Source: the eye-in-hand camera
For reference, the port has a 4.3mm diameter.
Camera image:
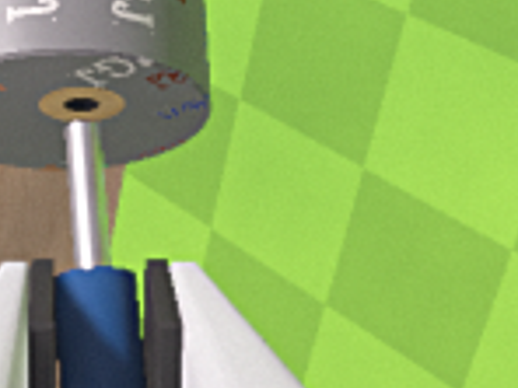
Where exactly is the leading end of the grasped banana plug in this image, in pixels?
(82, 123)

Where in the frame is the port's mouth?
(81, 104)

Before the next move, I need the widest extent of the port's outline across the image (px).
37

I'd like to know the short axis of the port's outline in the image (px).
15

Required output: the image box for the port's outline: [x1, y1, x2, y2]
[63, 96, 100, 111]

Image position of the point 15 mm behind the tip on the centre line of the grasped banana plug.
(92, 251)

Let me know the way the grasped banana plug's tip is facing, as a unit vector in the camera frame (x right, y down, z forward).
[-0.06, -0.92, 0.40]

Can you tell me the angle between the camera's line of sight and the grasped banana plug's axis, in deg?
68

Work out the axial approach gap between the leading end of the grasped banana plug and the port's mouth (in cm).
0.4

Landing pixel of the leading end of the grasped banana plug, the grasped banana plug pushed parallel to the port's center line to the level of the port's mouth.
(81, 93)

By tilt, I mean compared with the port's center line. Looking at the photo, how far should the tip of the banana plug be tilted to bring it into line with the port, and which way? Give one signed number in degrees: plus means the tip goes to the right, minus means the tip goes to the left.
4°

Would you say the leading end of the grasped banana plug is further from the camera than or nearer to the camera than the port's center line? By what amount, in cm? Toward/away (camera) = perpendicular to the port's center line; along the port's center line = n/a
0.3 cm nearer

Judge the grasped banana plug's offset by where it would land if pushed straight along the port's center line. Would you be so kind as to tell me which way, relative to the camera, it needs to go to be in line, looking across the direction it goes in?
Away from the camera

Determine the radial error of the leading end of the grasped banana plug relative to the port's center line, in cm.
0.3
